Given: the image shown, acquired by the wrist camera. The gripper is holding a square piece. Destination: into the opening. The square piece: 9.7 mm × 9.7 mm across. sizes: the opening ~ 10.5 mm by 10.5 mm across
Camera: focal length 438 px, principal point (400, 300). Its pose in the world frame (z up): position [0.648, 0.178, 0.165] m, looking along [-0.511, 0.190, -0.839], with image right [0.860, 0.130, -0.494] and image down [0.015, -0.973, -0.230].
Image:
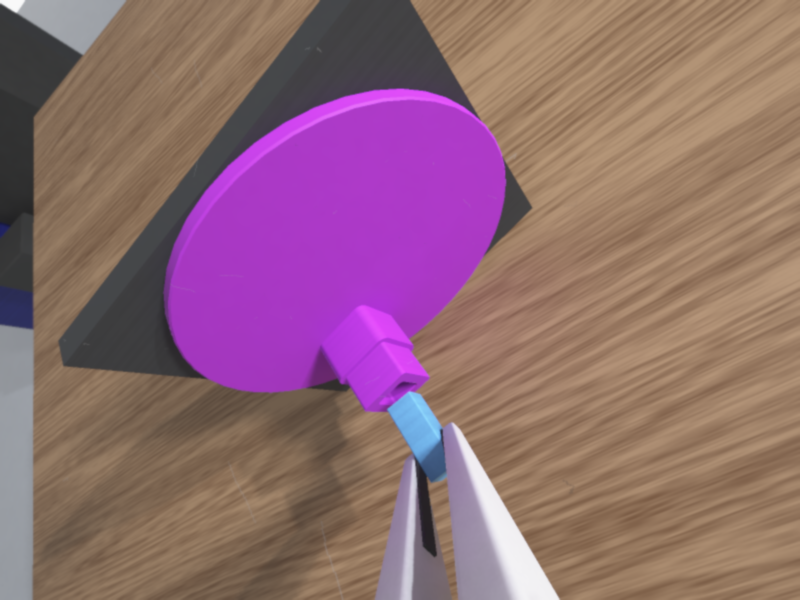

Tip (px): (404, 402)
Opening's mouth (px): (398, 393)
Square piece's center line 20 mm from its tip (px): (438, 456)
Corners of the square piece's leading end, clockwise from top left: (386, 410), (409, 391), (420, 394), (399, 412)
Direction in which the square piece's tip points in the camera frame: [-0.51, -0.71, 0.48]
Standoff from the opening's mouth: 3.4 mm
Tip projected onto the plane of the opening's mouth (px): (398, 393)

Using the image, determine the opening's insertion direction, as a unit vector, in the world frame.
[-0.72, 0.69, 0.00]

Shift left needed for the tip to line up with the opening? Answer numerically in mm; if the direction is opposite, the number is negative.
0.0

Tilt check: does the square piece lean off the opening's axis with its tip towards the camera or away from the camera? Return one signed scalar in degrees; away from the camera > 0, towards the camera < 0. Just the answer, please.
-1

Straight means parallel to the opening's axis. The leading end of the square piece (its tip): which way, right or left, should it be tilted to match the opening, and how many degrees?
Left, 2°

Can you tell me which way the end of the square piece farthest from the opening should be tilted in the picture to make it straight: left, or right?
Right

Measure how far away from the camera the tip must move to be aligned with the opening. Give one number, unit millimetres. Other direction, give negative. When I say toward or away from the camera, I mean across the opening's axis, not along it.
0.0

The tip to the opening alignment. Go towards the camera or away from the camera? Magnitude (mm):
0.0 mm

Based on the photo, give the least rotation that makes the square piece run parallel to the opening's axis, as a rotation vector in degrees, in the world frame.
[0, 0, 2]

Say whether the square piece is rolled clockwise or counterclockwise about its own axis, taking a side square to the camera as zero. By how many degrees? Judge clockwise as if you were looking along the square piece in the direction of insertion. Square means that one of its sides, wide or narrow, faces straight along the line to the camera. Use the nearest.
Counterclockwise, 18°
